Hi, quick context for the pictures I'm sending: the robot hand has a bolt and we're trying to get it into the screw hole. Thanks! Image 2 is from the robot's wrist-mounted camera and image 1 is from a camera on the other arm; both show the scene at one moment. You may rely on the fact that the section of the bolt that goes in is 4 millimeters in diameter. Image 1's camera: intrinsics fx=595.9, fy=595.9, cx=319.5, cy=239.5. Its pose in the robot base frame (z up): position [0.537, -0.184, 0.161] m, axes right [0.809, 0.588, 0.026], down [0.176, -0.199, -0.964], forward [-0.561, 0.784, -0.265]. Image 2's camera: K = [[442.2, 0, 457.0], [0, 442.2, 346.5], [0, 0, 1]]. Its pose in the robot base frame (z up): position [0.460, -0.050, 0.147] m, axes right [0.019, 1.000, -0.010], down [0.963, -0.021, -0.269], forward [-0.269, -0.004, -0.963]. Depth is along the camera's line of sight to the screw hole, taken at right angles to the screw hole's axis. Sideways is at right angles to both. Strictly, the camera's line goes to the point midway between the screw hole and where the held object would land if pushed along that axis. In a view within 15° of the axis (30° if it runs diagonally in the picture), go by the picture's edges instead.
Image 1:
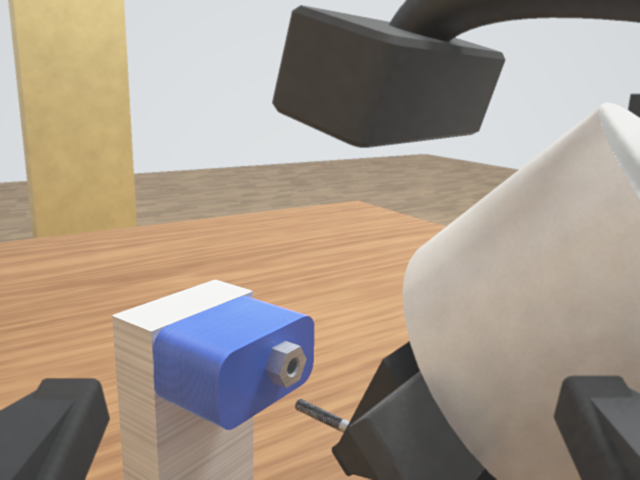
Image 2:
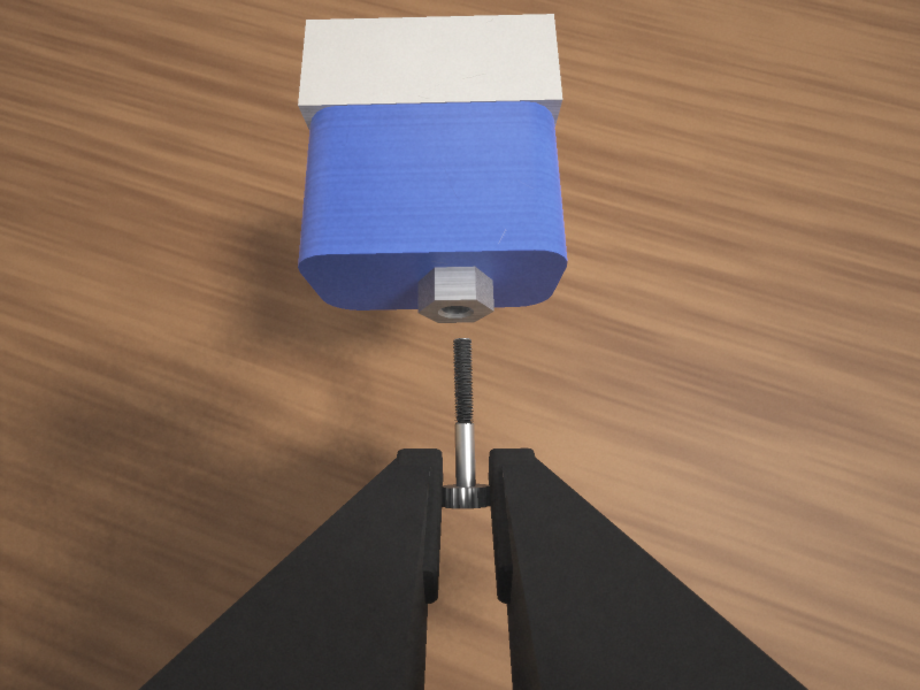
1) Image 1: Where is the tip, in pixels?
(298, 404)

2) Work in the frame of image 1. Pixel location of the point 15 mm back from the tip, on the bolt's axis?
(336, 422)

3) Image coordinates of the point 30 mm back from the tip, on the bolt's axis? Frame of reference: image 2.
(466, 491)

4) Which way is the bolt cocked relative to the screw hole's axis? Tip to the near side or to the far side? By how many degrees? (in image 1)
near side, 2 deg

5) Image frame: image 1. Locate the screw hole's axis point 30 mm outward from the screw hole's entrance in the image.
(375, 398)

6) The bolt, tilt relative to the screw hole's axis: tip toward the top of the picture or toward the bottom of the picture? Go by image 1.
up

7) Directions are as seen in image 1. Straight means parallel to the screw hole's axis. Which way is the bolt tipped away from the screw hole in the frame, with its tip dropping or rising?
rising

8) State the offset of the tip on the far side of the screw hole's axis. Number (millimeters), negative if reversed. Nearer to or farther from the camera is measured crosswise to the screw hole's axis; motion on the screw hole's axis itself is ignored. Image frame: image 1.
8.5

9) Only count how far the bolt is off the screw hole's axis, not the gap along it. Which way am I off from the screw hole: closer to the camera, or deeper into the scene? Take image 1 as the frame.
Deeper into the scene.

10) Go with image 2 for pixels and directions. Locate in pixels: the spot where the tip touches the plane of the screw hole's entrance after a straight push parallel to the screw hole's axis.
(462, 333)

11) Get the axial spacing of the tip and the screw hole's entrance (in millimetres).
1.3 mm

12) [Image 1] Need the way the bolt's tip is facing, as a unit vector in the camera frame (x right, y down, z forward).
[-0.81, -0.23, 0.54]

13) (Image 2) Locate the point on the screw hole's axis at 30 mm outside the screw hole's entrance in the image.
(459, 488)

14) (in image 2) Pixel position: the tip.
(462, 339)

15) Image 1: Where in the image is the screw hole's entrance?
(293, 367)

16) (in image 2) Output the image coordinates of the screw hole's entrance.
(455, 312)

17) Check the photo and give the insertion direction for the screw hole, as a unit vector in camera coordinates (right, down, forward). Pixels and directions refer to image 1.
[-0.81, -0.18, 0.56]

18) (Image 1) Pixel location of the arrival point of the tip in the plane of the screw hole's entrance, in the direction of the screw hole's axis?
(295, 402)

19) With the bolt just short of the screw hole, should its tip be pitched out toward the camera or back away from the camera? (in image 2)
Back away from the camera

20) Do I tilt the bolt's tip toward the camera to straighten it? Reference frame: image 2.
No.
